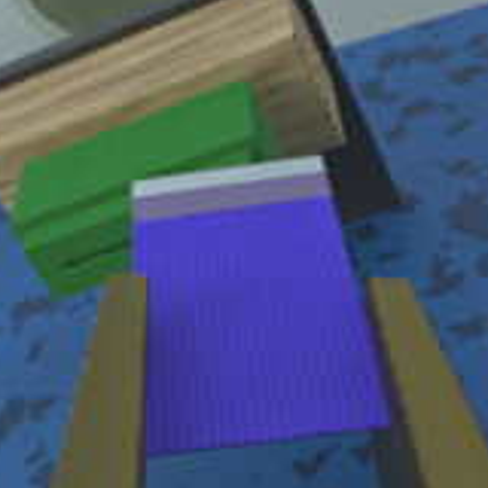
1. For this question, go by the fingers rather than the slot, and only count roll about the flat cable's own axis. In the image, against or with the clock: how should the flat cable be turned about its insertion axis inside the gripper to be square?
with the clock
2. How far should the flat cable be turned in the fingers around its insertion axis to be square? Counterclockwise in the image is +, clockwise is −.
-9.3°
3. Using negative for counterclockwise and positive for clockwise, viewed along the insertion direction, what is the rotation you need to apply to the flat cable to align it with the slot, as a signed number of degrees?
-16.5°
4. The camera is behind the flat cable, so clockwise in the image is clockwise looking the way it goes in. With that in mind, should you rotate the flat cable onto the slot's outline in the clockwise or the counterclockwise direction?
Rotate it in the counterclockwise direction.
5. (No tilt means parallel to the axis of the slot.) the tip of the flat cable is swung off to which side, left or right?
left
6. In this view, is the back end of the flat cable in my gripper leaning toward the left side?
No
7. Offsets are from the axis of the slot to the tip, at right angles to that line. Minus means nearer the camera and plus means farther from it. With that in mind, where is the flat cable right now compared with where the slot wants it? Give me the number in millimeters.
-14 mm
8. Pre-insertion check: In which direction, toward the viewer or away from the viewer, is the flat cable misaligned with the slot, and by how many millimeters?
Toward the viewer, 14 mm
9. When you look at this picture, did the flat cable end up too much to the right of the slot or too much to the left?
right
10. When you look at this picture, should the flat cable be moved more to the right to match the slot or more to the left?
left
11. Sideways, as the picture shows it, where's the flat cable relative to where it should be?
Too far right
